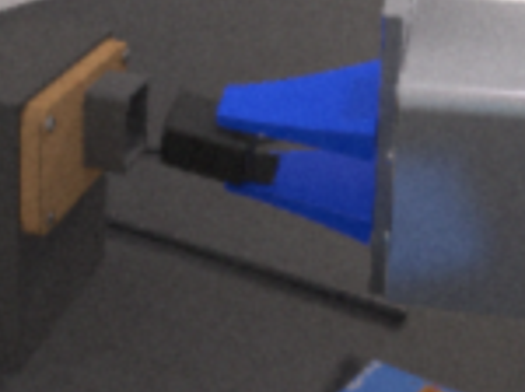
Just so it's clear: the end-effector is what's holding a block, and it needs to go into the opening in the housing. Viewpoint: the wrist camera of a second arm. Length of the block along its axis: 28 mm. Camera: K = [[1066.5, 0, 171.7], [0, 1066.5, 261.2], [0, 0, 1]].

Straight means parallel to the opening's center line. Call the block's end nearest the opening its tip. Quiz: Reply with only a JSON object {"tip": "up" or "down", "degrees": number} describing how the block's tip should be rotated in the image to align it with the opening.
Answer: {"tip": "down", "degrees": 7}
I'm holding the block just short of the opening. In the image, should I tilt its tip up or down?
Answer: Down
